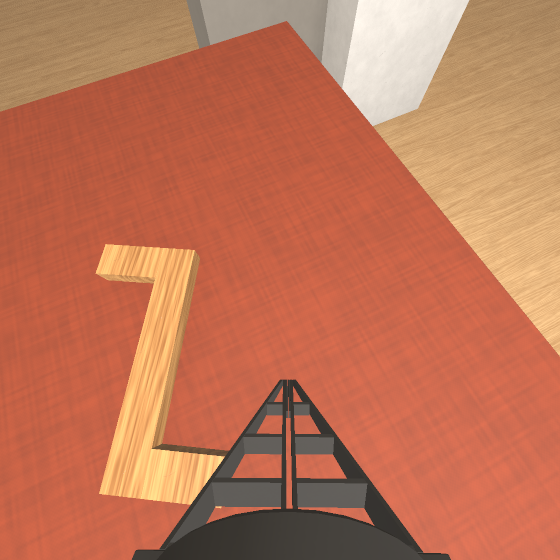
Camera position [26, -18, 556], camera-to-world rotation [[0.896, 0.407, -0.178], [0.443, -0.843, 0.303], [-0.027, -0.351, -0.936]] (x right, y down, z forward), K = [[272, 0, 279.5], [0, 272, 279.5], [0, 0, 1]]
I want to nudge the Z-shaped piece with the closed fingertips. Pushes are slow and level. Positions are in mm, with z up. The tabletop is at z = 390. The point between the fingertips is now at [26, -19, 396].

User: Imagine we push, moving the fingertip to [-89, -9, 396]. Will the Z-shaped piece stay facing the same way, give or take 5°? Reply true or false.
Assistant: false

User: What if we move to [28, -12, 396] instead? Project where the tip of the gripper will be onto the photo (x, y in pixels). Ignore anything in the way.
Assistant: [296, 373]

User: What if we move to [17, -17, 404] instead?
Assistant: [273, 371]
